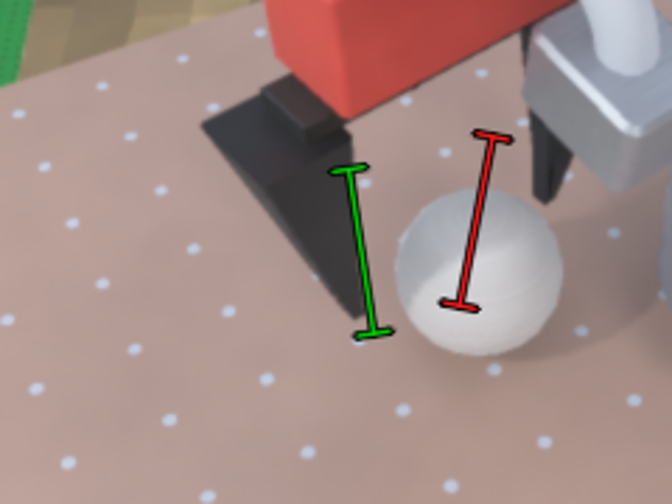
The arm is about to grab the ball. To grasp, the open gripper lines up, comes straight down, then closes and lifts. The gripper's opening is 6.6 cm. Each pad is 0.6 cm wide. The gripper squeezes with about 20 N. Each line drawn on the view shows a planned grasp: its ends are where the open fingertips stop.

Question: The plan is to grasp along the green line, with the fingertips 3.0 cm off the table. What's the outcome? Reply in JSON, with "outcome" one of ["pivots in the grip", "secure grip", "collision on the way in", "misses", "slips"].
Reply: {"outcome": "misses"}
